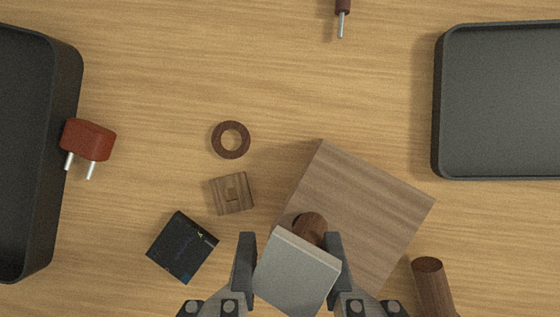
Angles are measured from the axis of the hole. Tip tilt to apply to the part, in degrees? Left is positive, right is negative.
+13.5°

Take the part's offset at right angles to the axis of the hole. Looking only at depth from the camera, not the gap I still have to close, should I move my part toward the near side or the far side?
Toward the far side.

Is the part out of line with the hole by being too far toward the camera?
Yes

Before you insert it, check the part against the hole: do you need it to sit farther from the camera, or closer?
Farther

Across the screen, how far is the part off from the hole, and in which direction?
3.4 mm to the right
